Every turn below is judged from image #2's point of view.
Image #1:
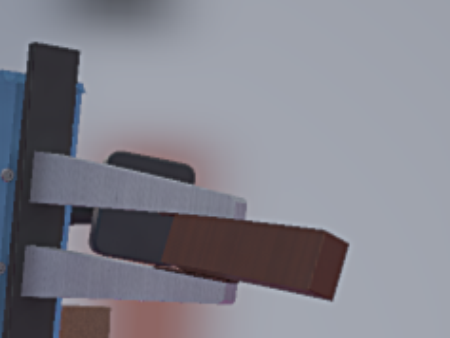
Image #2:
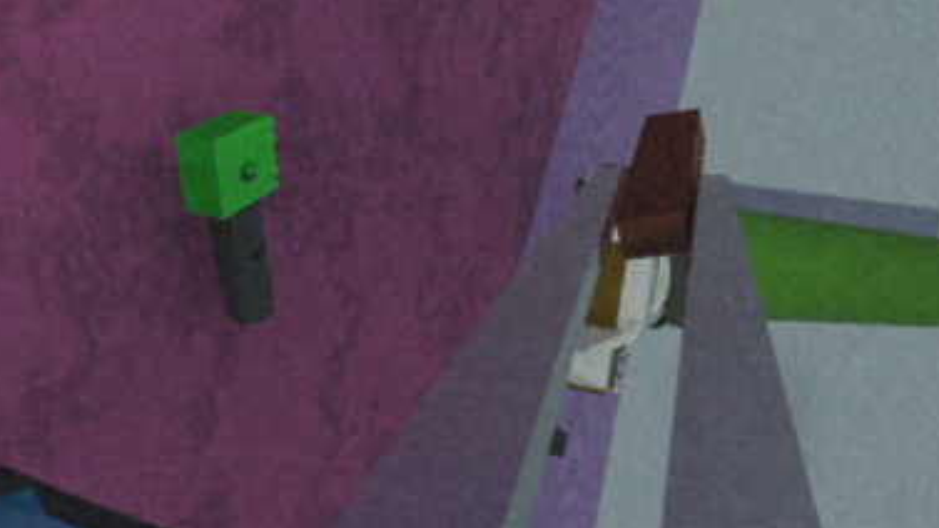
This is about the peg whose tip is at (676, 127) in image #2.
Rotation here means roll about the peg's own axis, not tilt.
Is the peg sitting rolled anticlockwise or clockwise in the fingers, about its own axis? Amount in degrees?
Anticlockwise, 12.8°
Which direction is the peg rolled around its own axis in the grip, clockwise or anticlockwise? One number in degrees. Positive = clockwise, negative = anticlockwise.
-12.8
